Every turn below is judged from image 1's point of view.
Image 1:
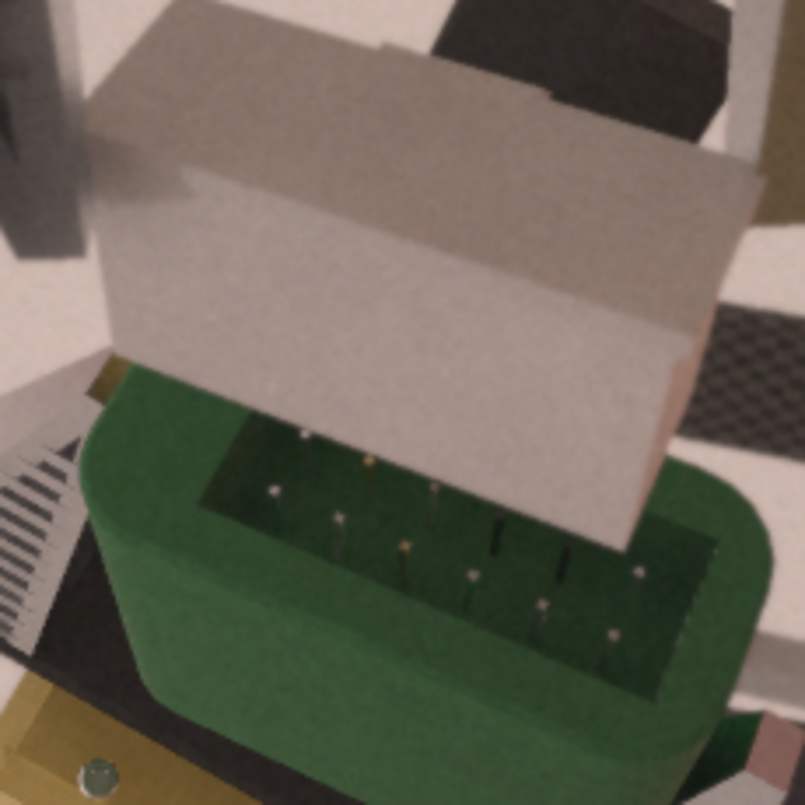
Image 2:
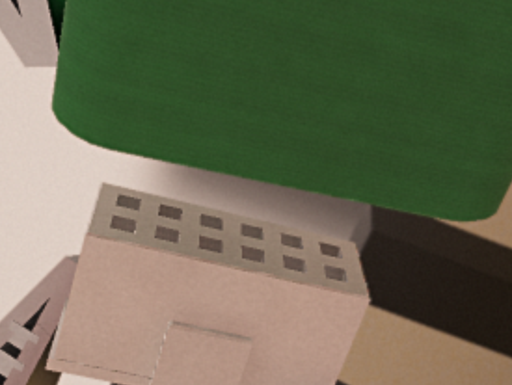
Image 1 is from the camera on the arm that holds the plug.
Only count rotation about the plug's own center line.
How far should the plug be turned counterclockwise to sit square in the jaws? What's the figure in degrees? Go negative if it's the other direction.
28

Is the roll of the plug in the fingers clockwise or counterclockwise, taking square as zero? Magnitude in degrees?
Clockwise, 28 degrees
